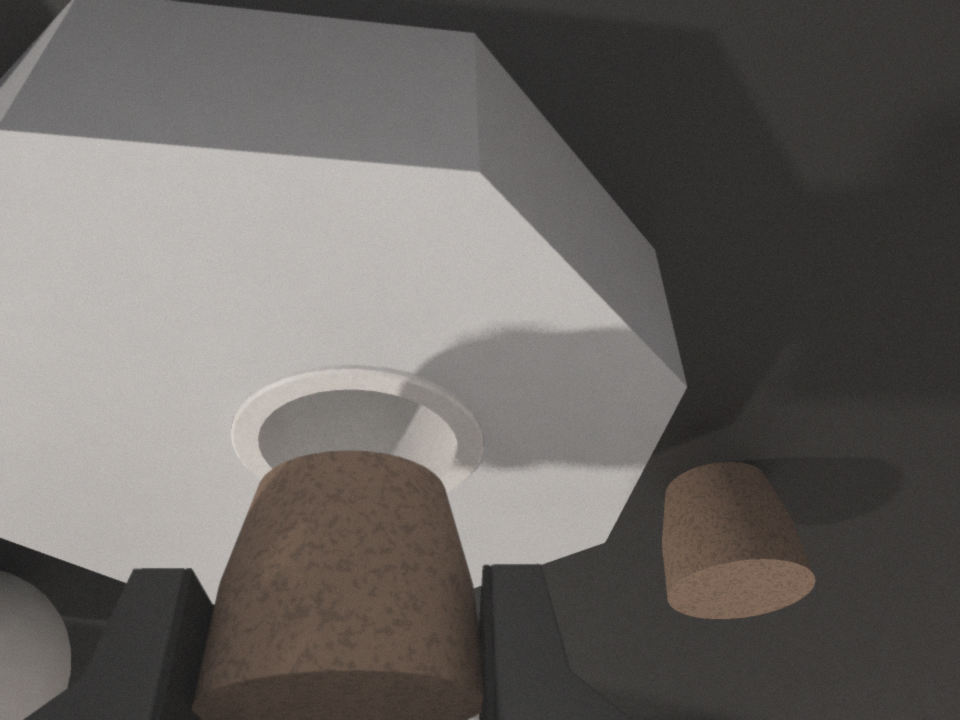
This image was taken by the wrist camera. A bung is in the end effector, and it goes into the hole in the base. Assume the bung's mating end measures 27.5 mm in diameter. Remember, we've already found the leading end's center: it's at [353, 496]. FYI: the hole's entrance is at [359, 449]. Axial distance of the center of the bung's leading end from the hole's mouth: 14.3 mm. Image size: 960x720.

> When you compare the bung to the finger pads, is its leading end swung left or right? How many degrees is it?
Left, 2°

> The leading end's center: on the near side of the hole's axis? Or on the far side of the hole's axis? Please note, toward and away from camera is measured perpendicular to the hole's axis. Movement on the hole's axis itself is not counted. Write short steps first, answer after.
Leading end at [353, 496], hole at [359, 449]
Gap along the axis ≈ 14.3 mm
Pushed straight in, it lands at [361, 399]
Its miss has a component of 50.2 px to the near side
Scale that way ≈ 4.22 px/mm
Offset = 50.2 / 4.22 = 11.9 mm
=> Near side

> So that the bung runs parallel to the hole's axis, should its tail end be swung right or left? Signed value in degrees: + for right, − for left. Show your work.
Leading end at [353, 496]
20 mm back along its center line: [345, 671]
If it were straight, that would be at [338, 667]
The difference has a component of 7.2 px right
At about 9.8 px/mm, that's 7.2 / 9.8 = 0.7 mm
Its tail end leans asin(0.7 / 20) = 2° that way, so its leading end points left
=> -2

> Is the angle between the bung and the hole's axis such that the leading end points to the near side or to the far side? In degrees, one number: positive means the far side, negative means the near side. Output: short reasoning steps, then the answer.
Leading end at [353, 496]
20 mm back along its center line: [345, 671]
If it were straight, that would be at [338, 667]
The difference has a component of 3.9 px to the far side
At about 3.29 px/mm, that's 3.9 / 3.29 = 1.2 mm
Its tail end leans asin(1.2 / 20) = 3° that way, so its leading end points to the near side
=> -3

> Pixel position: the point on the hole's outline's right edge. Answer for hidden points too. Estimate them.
[456, 456]

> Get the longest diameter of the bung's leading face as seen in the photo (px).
187 px

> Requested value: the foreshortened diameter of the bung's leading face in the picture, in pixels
84 px

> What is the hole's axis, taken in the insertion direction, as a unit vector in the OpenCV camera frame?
[-0.02, -0.77, 0.64]

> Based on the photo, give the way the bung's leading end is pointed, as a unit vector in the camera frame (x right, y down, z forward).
[-0.05, -0.81, 0.58]

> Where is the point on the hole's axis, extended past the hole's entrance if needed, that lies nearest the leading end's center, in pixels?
[351, 542]
